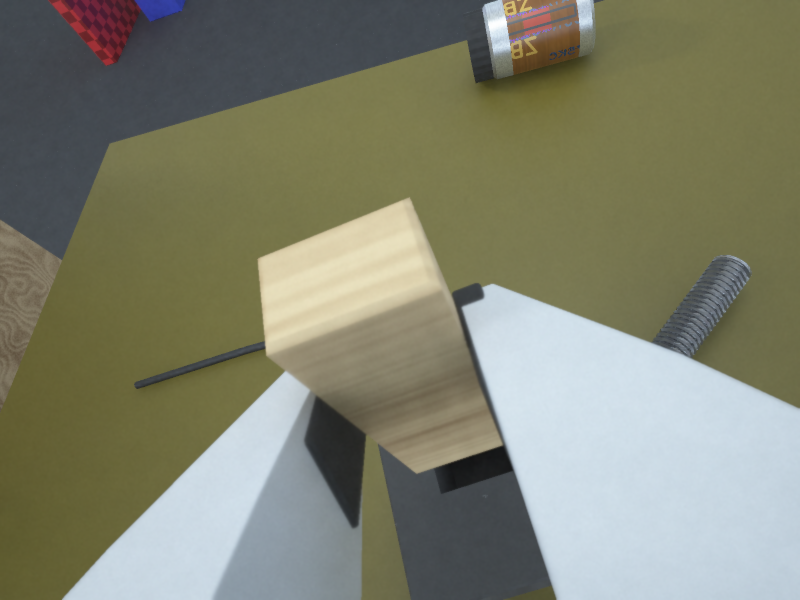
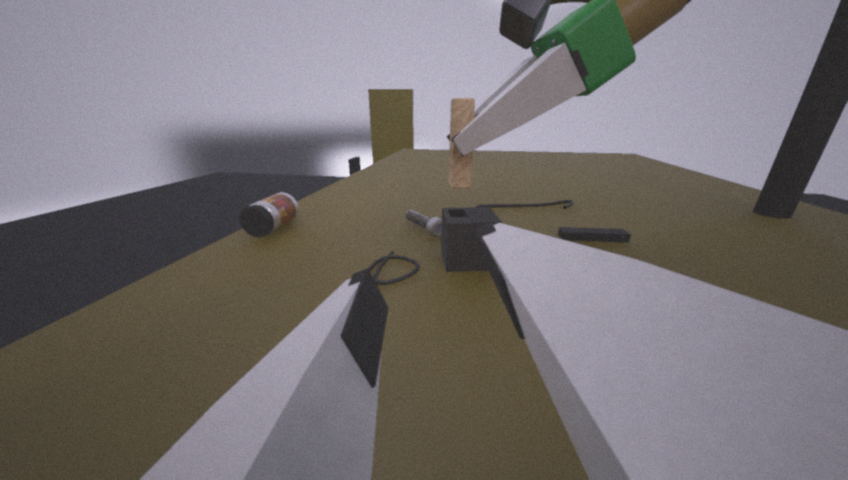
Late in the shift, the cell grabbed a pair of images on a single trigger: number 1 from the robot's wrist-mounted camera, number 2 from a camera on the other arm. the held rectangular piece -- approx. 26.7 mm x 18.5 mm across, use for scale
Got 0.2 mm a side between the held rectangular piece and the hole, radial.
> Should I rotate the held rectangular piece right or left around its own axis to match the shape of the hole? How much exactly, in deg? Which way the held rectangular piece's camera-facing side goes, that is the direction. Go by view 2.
0°
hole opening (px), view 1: (471, 452)
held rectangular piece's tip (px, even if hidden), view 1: (453, 427)
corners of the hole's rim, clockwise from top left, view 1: (425, 438), (500, 413), (521, 468), (441, 494)
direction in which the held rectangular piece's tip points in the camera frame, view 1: [0.29, 0.49, 0.82]
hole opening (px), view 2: (457, 213)
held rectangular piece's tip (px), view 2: (459, 185)
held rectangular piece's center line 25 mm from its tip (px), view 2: (460, 161)
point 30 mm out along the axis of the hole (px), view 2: (459, 185)
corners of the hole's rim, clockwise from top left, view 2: (447, 209), (464, 209), (468, 216), (450, 217)
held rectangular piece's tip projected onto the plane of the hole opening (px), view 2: (457, 212)
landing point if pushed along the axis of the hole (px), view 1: (472, 452)
